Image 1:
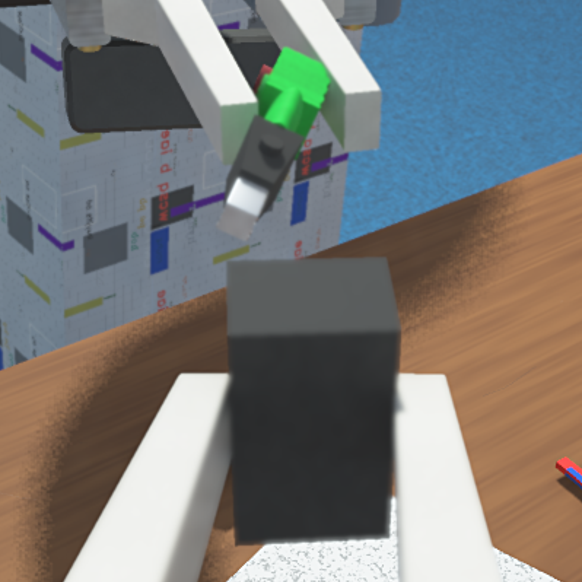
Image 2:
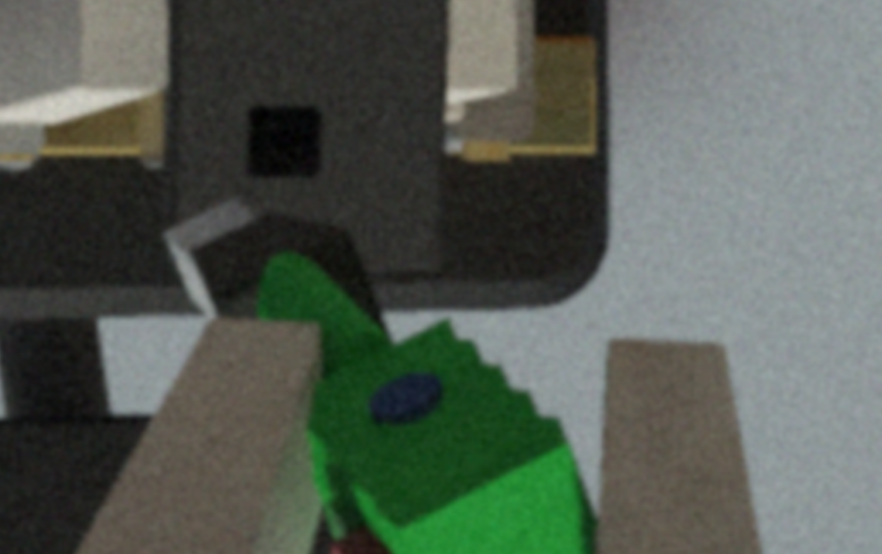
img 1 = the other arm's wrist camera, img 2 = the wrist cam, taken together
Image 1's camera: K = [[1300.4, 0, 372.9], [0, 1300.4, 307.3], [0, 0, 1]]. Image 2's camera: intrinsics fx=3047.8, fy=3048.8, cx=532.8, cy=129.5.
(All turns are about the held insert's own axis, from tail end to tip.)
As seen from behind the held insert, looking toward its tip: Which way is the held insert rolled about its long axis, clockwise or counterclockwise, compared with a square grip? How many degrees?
21.9° counterclockwise
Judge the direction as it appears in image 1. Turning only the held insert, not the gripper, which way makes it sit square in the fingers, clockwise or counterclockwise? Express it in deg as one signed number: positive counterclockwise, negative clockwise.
21.9
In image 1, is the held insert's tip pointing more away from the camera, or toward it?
Toward
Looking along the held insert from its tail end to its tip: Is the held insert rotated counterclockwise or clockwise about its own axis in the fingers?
Counterclockwise
